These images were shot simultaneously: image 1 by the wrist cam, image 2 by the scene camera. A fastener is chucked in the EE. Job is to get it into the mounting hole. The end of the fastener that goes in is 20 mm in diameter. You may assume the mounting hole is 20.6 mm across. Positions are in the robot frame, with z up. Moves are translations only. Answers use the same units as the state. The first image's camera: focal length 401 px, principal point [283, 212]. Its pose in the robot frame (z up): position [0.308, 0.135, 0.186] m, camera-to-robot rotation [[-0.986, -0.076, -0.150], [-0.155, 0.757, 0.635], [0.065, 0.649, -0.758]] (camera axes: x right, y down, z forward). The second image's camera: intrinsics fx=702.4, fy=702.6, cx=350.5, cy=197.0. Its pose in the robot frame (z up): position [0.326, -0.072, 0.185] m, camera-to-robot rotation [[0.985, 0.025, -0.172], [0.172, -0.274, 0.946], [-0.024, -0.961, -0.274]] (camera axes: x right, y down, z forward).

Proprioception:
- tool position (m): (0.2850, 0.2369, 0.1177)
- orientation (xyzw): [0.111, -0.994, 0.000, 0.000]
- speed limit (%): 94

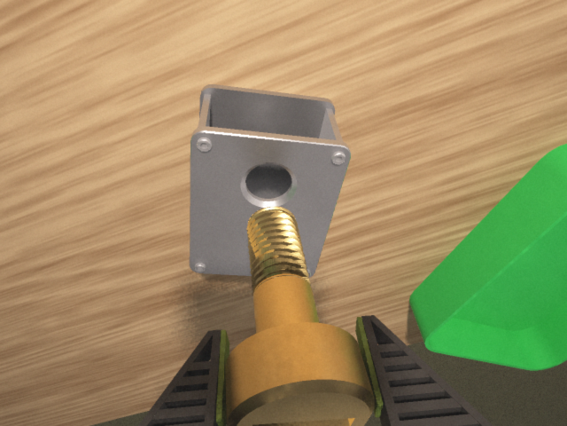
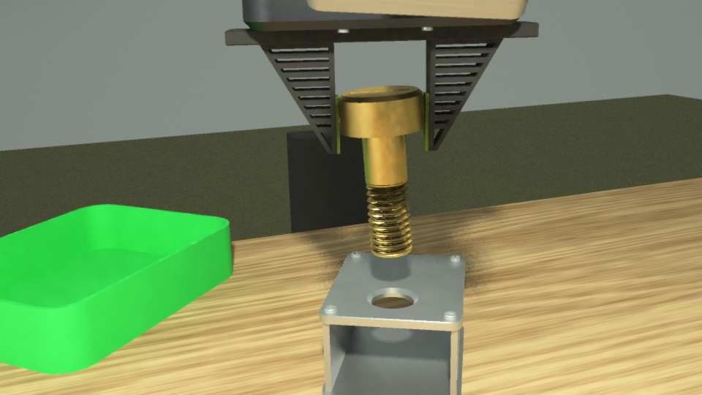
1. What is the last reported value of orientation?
[0.111, -0.994, 0.000, 0.000]
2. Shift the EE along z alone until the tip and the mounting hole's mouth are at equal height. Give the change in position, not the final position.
(0.0000, 0.0000, -0.0237)
